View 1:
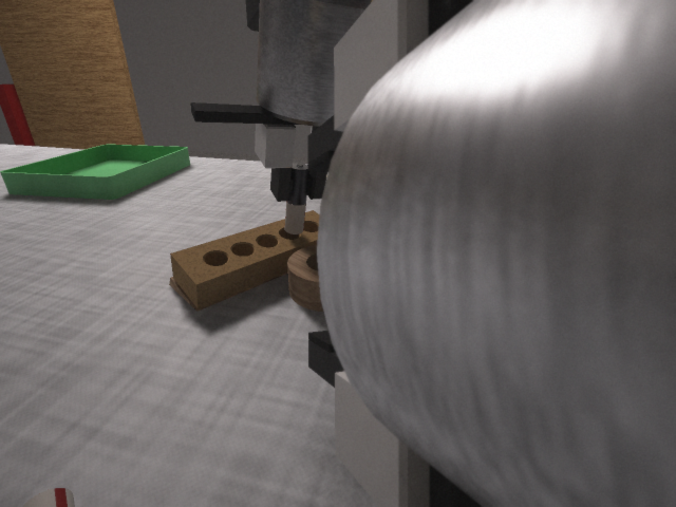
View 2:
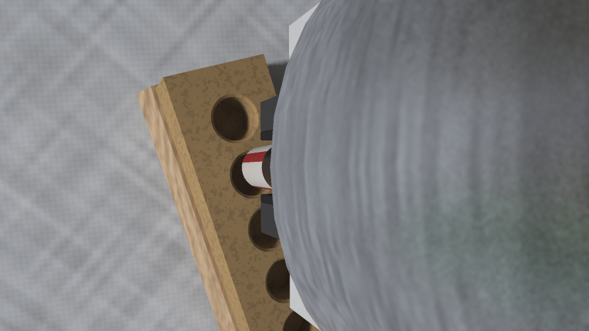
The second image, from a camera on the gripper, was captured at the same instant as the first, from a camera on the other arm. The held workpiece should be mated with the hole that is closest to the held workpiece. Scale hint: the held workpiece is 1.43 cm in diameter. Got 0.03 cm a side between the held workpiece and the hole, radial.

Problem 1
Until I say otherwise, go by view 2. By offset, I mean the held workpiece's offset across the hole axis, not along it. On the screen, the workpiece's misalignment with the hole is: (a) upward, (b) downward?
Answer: (a) upward

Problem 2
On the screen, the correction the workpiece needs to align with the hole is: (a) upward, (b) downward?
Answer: (b) downward

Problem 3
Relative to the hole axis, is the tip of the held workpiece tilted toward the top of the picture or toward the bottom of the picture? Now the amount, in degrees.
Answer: 0°

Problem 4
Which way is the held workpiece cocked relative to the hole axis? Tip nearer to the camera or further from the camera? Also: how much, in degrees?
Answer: 4° further

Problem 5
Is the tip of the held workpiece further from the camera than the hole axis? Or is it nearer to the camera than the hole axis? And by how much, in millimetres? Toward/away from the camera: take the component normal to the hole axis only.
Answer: 2 mm further

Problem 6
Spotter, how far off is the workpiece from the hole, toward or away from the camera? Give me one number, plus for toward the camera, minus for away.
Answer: -2 mm

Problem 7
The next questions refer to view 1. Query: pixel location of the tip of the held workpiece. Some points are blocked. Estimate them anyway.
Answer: (294, 230)

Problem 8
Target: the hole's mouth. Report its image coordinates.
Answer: (289, 233)

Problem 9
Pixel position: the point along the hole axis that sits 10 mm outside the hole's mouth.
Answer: (291, 222)

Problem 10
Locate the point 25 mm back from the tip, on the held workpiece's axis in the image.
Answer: (296, 199)

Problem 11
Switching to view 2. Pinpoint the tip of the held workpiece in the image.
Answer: (262, 167)

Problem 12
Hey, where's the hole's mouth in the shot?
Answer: (253, 174)

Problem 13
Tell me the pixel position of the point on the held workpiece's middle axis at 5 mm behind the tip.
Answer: (266, 167)

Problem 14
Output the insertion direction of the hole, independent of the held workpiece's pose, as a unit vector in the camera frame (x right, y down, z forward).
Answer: [-0.42, 0.00, 0.91]

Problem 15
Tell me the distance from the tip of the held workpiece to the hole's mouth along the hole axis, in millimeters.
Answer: 4

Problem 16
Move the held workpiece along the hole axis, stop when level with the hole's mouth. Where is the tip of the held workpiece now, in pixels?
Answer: (258, 167)

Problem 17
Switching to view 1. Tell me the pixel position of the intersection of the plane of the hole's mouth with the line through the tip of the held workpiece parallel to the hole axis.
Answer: (293, 234)

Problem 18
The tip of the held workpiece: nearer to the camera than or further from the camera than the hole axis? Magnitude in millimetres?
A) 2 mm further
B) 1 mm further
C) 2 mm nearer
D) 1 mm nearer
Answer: D

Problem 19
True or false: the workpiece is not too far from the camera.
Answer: True

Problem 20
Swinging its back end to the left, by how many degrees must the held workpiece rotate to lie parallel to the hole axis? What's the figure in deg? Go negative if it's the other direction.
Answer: -1

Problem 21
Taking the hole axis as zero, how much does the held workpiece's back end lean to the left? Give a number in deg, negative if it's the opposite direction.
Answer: 1
